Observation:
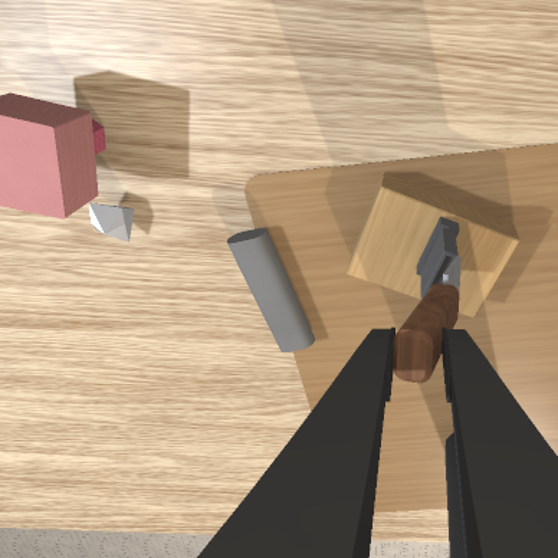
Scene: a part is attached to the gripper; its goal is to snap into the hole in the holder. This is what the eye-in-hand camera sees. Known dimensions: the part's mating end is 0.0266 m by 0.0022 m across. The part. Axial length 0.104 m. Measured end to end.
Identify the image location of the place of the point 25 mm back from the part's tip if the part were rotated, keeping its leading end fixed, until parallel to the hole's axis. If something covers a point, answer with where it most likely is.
x=462, y=304

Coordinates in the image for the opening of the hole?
x=439, y=277

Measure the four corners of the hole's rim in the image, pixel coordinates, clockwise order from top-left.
x=446, y=255, x=453, y=257, x=432, y=299, x=425, y=296

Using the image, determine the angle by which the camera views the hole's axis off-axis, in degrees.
32

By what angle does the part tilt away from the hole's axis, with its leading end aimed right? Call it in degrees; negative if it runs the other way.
11

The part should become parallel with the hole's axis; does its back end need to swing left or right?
right

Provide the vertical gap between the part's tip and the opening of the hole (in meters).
0.0033

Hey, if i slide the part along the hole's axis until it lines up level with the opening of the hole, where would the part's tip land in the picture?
x=458, y=274

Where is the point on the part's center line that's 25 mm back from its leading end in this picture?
x=451, y=290

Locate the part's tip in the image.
x=459, y=277

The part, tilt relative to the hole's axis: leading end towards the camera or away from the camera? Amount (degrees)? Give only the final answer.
17 deg away

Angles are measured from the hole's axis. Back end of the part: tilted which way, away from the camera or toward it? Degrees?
Toward the camera, 17°

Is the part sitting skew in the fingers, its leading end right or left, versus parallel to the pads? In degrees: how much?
13 deg right

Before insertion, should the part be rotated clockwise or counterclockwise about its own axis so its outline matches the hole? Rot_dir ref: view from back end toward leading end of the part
clockwise

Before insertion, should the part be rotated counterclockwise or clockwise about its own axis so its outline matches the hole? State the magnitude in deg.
22 deg clockwise
